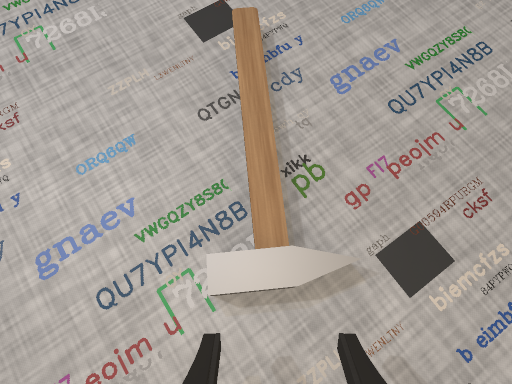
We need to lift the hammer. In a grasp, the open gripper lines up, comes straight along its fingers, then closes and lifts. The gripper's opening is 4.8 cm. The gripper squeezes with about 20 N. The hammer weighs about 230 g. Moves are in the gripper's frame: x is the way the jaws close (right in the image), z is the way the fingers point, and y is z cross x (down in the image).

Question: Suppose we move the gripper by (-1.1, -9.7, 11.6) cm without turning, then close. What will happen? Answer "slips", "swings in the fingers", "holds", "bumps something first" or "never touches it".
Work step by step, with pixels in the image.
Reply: Open fingertips: (216, 81) and (291, 81)
Their height above the table: 1.5 cm
Way in: clear.
The fingers overlap it by 0.4 cm from their tips.
Width at the pads: 1.8 cm
Once gripped, the pads press on it about 5° from head-on.
Weight: about 230 g
Center of mass: (267, 247)
That's more twist than the pads can resist.
Answer: swings in the fingers
